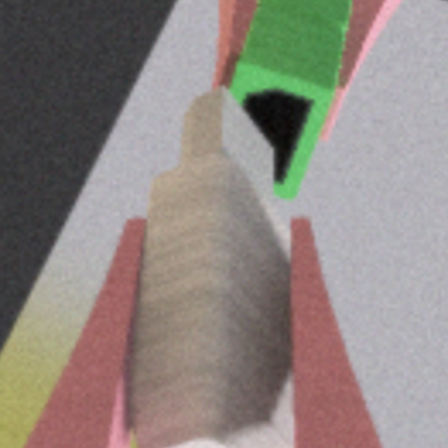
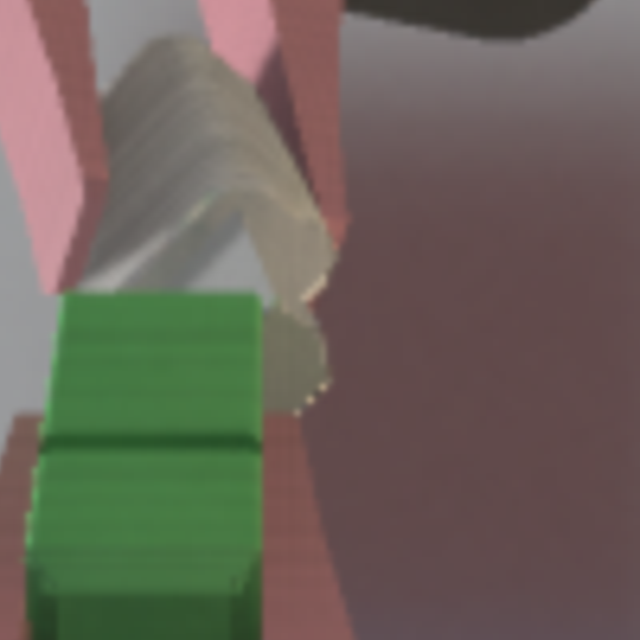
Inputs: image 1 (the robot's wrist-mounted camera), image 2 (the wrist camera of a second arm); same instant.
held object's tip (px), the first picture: [225, 127]
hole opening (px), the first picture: [267, 133]
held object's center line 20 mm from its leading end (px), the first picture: [221, 240]
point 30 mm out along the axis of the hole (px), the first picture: [227, 283]
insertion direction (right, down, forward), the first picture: [0.14, -0.49, 0.86]
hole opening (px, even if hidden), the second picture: [163, 412]
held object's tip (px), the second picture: [246, 399]
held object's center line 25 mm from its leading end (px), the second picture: [189, 244]
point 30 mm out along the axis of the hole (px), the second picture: [177, 192]
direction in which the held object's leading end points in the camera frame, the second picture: [0.18, 0.34, -0.92]
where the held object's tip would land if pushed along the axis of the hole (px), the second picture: [246, 412]
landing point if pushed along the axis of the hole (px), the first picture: [227, 120]
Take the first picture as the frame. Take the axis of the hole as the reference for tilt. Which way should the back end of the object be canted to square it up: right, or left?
It should be canted left.
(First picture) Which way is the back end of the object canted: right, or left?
It's canted right.
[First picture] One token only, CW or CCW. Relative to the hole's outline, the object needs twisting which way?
CW
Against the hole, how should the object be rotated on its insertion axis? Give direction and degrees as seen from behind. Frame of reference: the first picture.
Clockwise 45°
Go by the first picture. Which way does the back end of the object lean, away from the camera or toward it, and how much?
Away from the camera, 6 degrees.
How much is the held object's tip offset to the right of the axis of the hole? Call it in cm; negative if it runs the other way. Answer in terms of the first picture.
-0.55
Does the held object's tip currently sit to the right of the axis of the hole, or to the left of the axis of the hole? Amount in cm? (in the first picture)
0.55 cm left
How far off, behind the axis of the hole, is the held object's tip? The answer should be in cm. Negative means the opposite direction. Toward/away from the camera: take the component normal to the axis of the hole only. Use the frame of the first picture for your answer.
-0.01
